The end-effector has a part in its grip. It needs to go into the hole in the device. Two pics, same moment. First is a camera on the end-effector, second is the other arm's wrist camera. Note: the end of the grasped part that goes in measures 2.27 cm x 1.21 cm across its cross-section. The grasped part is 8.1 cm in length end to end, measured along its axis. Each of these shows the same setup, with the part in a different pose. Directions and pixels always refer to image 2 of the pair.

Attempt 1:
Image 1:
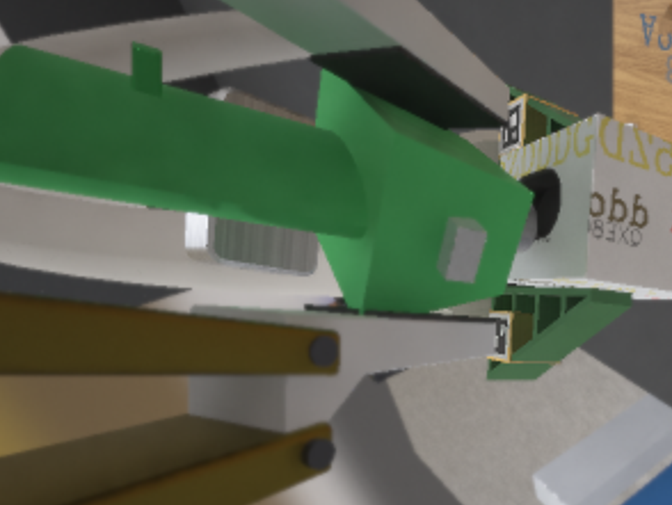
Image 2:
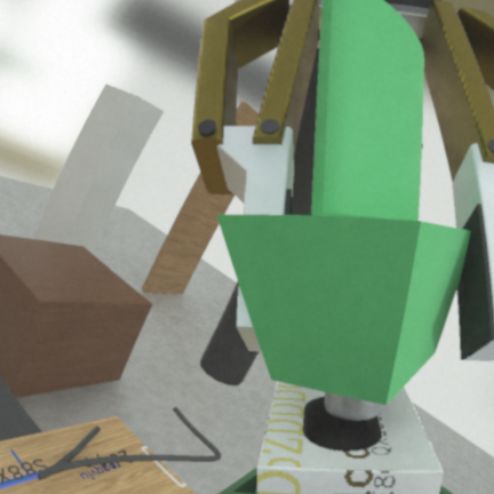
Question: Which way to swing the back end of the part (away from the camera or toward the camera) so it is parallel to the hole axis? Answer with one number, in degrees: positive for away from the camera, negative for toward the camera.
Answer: -2
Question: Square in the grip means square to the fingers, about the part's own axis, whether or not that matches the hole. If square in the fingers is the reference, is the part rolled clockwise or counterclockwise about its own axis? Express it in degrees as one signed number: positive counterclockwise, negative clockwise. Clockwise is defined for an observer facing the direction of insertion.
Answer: -27

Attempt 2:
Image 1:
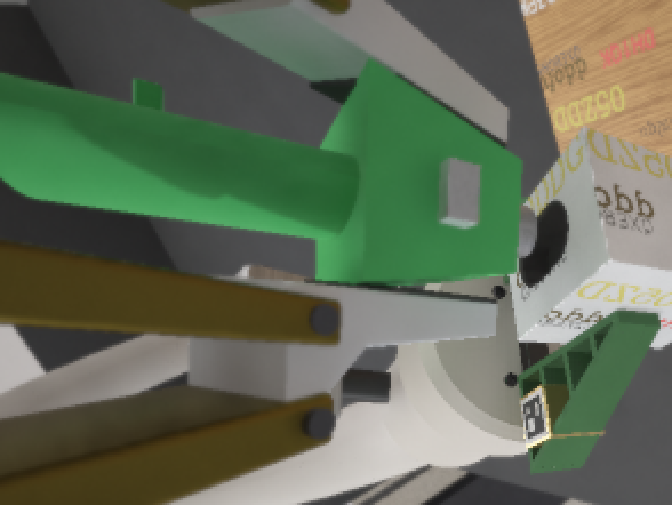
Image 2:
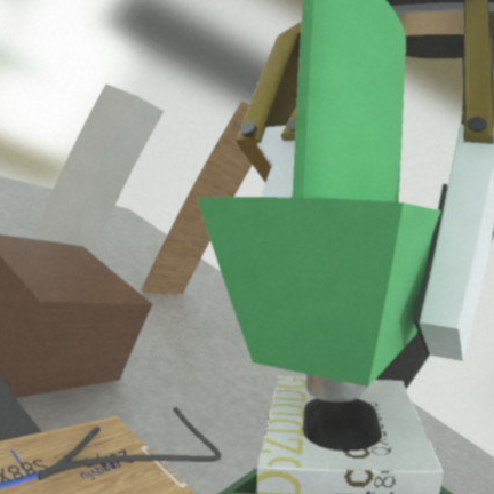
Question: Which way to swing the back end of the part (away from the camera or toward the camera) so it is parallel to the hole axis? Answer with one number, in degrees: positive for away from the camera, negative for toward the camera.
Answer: 0
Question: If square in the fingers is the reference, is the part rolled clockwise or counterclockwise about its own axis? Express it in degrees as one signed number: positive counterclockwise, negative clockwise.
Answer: 2
